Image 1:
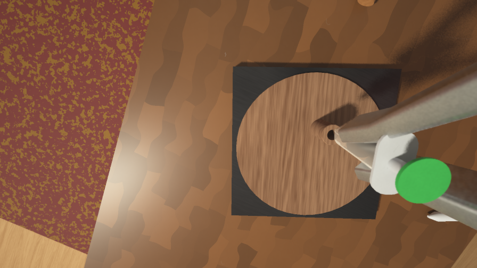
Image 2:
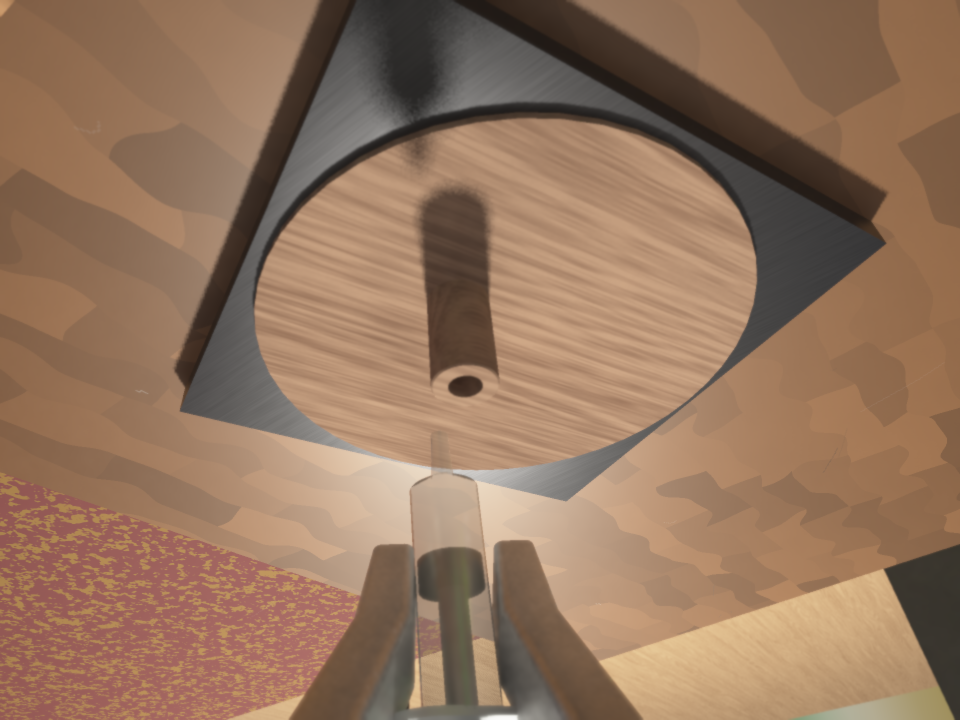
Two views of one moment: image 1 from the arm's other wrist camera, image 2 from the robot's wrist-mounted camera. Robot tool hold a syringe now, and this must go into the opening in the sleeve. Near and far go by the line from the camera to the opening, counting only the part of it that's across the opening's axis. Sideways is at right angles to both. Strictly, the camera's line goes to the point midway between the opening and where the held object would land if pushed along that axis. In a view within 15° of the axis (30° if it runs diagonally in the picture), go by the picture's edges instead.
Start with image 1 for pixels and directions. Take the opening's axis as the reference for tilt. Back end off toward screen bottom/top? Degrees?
Toward screen bottom, 3°
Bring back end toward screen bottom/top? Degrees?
Toward screen top, 3°
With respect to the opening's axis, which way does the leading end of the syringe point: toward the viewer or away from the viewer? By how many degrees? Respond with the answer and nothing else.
1° away
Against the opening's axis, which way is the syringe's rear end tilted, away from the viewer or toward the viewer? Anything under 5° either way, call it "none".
none
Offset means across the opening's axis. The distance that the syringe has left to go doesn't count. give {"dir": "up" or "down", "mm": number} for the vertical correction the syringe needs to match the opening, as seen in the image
{"dir": "down", "mm": 4.1}
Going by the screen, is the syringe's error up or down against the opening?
The error is up on the screen.
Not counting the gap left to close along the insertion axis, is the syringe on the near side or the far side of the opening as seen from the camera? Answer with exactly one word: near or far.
near
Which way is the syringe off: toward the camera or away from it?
Toward the camera, 5.3 mm.
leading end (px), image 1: [337, 130]
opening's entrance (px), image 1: [332, 134]
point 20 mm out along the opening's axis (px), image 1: [345, 141]
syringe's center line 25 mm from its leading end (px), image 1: [355, 141]
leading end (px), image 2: [439, 435]
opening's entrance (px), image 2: [465, 386]
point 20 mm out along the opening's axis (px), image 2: [471, 460]
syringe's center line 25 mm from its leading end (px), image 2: [448, 543]
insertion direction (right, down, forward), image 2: [-0.08, -0.76, 0.65]
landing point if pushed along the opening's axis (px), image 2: [436, 387]
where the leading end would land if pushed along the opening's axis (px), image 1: [329, 127]
